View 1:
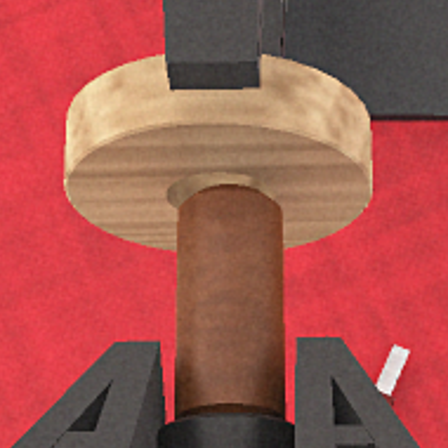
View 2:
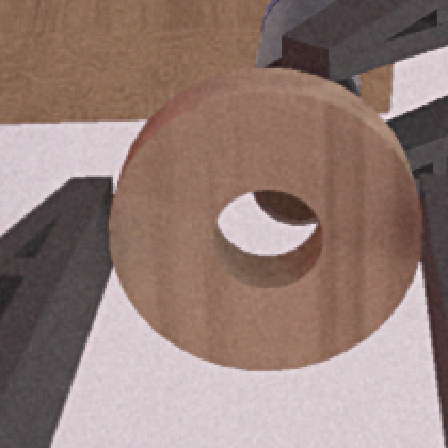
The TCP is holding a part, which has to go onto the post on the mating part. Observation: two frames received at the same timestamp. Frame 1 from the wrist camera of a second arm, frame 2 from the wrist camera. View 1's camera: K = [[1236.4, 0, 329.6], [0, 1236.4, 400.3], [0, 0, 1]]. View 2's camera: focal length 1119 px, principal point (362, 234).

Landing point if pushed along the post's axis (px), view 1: (220, 218)

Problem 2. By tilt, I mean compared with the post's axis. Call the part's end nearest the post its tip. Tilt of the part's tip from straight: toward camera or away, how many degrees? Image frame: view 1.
Away, 3.8°

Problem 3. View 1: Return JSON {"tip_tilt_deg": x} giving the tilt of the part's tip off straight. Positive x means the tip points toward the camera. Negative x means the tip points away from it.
{"tip_tilt_deg": -3.8}

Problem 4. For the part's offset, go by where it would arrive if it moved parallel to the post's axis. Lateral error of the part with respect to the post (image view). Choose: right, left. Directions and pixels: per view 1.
Left
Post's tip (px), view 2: (298, 188)
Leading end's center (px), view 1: (220, 196)

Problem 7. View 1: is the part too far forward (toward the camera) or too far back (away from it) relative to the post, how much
too far back, 3 mm

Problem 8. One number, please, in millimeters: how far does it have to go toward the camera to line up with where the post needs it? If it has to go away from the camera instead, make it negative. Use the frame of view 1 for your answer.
+3 mm
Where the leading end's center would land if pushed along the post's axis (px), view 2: (268, 199)
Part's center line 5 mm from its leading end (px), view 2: (268, 229)
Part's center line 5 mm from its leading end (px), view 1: (220, 154)
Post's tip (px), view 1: (230, 203)

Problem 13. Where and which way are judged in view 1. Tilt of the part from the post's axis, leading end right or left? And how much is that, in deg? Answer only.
Right, 0.4°
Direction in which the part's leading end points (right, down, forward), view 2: [-0.09, -0.45, 0.89]
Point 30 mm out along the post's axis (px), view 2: (286, 329)
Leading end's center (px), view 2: (267, 209)

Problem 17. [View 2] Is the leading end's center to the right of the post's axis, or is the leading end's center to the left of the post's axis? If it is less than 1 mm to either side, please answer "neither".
Left

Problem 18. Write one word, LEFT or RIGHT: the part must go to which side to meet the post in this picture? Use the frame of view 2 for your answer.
RIGHT
